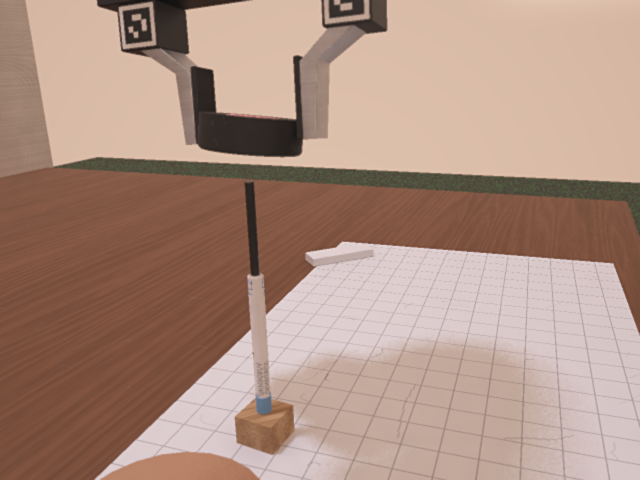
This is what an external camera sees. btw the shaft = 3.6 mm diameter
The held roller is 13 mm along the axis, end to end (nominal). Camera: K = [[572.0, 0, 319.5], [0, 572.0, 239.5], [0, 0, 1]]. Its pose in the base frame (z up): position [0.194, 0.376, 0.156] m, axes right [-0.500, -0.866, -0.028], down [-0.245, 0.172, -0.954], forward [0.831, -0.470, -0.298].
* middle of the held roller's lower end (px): (250, 151)
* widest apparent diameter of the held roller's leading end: 104 px
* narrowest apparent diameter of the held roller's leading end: 9 px
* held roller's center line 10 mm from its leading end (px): (252, 123)
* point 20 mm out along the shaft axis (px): (245, 127)
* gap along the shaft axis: 11.3 mm
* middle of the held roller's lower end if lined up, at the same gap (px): (247, 151)
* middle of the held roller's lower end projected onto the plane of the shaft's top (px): (252, 181)
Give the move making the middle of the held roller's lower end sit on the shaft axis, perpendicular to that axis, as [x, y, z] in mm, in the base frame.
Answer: [0.4, 1.2, 0.0]
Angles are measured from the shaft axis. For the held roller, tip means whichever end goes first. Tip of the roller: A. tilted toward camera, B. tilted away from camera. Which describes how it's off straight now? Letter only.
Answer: A
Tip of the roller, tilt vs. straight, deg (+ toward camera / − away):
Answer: 3.4°
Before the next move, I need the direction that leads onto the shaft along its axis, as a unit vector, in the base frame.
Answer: [0.00, 0.00, -1.00]
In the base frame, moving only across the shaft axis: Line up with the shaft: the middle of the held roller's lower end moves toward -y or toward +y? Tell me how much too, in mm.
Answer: +y, 1.2 mm
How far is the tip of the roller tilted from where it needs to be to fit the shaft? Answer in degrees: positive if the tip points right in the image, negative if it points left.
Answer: -6.9°
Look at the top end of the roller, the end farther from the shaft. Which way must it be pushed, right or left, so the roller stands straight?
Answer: Left
